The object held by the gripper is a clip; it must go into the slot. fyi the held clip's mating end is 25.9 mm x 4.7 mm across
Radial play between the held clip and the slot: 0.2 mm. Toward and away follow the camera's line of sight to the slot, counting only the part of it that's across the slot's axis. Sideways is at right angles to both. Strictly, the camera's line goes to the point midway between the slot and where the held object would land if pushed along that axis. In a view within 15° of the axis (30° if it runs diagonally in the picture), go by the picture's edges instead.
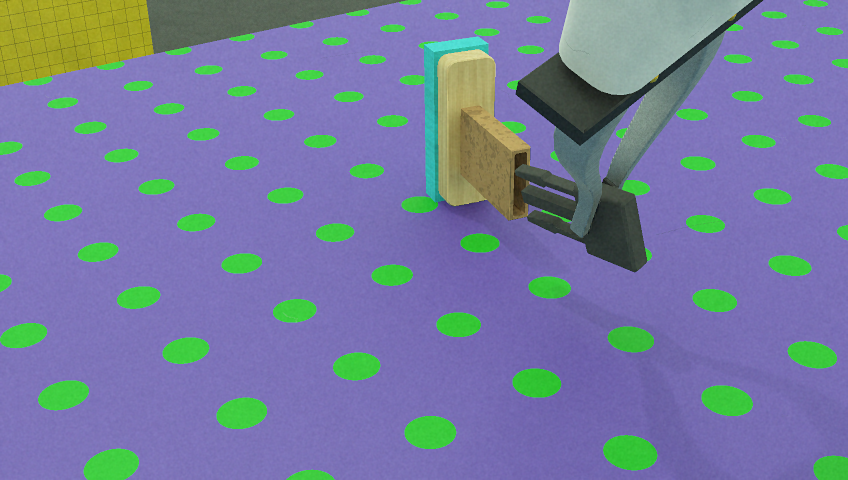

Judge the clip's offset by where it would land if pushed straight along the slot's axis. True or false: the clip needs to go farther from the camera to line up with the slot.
True

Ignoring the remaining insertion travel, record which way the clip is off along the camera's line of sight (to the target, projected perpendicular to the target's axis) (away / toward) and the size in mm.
Toward, 7.5 mm

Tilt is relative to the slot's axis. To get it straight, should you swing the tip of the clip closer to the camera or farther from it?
farther

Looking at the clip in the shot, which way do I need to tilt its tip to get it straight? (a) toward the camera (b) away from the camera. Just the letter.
b

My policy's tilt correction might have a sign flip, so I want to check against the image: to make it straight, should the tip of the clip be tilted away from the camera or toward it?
The tip should be tilted away from the camera.

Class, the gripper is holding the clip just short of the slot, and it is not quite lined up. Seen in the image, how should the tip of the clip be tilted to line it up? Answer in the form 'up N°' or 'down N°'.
up 16°

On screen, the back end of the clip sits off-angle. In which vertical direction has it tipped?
Up

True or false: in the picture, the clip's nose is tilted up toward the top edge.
False

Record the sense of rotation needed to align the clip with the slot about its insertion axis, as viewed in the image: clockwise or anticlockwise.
clockwise

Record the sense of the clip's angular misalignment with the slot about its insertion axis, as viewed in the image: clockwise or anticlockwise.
anticlockwise
